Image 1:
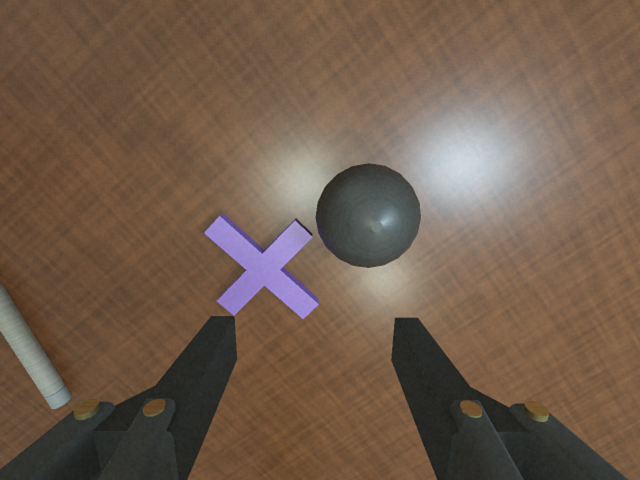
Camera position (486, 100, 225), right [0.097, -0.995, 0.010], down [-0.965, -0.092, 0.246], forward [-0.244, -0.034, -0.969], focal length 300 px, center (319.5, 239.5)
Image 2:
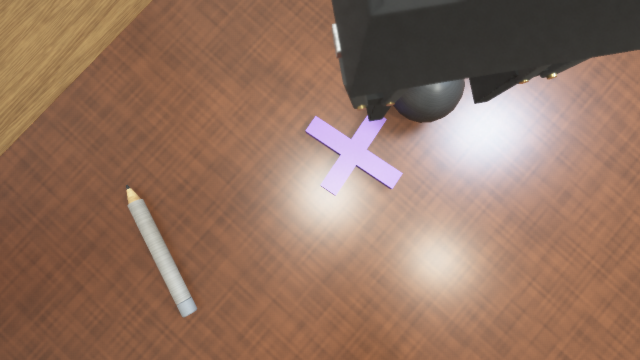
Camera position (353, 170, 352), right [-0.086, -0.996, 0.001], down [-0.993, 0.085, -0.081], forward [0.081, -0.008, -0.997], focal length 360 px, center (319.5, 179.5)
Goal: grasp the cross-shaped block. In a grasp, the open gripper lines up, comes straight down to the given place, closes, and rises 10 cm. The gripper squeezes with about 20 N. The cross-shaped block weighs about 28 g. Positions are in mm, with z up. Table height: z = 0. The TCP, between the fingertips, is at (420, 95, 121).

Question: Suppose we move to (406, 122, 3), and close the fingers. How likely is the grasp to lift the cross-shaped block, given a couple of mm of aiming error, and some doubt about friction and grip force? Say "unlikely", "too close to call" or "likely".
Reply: unlikely

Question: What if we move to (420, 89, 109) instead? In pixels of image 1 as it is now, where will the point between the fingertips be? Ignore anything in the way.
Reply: (328, 323)

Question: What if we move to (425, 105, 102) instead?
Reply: (293, 302)

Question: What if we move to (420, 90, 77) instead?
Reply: (324, 293)

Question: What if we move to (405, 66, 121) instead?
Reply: (380, 377)
